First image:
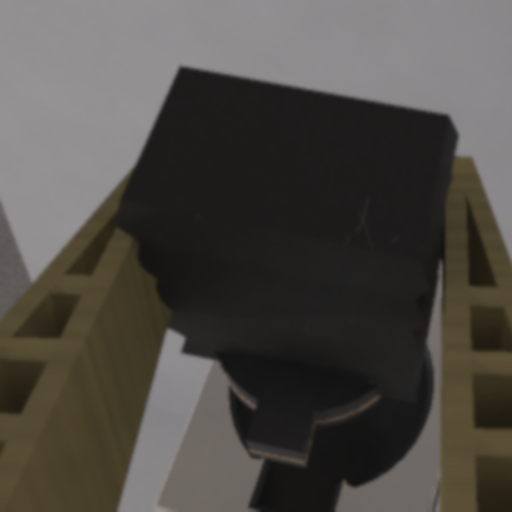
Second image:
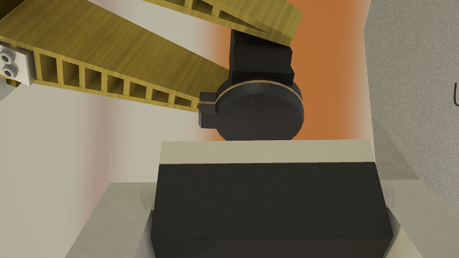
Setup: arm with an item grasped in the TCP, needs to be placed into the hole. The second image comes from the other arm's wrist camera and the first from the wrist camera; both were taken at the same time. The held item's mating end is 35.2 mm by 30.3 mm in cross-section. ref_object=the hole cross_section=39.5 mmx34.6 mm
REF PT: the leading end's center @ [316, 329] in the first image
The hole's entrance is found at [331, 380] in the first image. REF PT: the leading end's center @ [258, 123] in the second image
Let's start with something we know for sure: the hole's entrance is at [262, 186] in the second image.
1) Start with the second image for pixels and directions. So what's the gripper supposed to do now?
Turn the item 4° clockwise, as seen from its rear end. Then slide it straight in.
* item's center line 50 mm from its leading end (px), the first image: [292, 166]
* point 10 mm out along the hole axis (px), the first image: [327, 362]
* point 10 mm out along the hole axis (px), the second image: [260, 159]
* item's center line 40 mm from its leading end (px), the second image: [256, 43]
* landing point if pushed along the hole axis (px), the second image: [262, 187]
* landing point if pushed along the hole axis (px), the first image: [329, 379]
